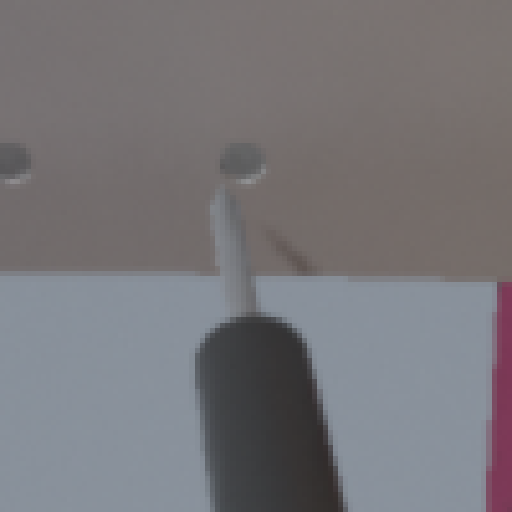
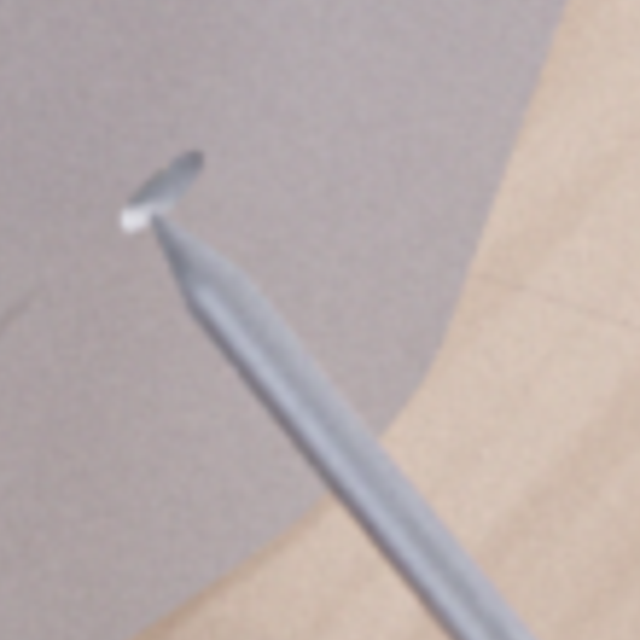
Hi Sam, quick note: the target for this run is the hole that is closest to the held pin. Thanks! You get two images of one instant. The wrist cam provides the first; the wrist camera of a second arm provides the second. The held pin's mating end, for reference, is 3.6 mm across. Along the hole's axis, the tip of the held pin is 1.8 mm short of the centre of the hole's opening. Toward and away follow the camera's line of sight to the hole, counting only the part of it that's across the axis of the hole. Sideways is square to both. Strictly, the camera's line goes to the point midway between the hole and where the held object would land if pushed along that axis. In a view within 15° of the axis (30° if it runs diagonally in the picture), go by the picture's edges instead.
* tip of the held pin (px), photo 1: (221,188)
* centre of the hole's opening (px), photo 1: (243,163)
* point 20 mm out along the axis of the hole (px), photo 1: (232,235)
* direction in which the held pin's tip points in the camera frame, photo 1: [-0.15, -0.65, 0.75]
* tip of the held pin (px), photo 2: (152,212)
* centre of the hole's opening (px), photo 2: (163,190)
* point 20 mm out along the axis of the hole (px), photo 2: (420,459)
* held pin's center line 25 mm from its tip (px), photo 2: (456,594)
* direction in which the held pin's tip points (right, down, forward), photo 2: [-0.55, -0.75, 0.37]
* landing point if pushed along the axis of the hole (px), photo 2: (130,189)
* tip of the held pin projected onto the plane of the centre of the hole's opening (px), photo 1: (222,182)
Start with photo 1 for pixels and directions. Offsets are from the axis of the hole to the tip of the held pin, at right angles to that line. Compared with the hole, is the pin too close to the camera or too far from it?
Too far
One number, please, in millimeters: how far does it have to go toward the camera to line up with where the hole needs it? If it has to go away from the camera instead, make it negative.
+3.1 mm
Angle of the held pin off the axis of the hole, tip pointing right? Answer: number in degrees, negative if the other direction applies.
-9
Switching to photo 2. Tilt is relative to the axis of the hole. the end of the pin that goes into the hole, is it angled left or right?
right
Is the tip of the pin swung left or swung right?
It's swung right.
